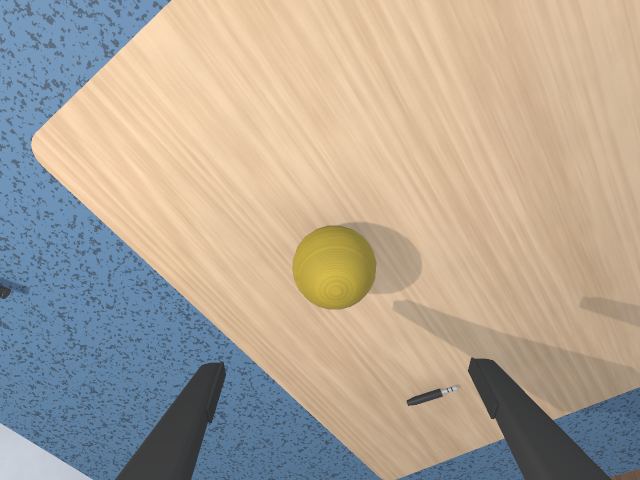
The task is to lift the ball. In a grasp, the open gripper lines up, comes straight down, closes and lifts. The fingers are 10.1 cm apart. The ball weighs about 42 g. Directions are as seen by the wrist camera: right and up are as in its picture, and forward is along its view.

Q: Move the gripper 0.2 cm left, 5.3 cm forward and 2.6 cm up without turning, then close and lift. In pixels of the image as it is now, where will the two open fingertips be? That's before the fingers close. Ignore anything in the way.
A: (247, 287) and (425, 284)

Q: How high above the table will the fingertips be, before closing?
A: 4.3 cm

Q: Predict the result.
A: It slips out of the fingers as they lift.
